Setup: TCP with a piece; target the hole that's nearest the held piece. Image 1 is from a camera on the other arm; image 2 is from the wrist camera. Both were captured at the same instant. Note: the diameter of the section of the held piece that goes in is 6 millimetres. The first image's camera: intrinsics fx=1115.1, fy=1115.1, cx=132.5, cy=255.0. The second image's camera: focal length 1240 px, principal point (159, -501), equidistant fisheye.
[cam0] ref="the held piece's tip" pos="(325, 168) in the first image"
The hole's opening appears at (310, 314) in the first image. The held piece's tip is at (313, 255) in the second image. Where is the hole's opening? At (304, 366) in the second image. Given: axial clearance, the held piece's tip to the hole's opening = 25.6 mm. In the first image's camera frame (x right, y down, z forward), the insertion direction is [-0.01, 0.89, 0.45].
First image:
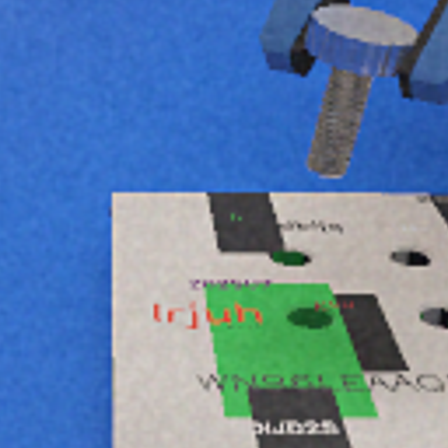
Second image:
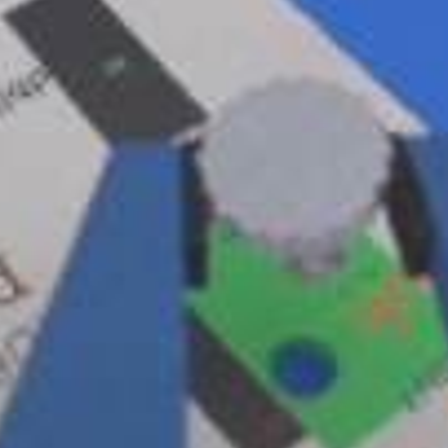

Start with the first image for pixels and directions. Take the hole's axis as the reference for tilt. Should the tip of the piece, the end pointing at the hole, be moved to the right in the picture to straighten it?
Yes
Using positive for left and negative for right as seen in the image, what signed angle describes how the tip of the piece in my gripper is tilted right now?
9°
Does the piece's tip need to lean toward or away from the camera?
It needs to lean toward the camera.
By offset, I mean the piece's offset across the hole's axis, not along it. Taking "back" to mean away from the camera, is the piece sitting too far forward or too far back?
too far forward
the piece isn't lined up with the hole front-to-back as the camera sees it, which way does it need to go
back, away from the camera
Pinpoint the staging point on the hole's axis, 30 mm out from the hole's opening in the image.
(328, 131)
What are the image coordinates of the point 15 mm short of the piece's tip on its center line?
(352, 70)
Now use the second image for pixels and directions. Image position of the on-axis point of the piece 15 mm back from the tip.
(300, 189)
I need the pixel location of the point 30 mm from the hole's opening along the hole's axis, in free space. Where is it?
(338, 263)
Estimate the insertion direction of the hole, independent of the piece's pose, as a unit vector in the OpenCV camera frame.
[0.00, 0.85, 0.53]
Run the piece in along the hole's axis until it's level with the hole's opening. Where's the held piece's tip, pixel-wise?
(289, 343)
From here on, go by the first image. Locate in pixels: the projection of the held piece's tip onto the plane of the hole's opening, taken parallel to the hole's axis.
(310, 324)
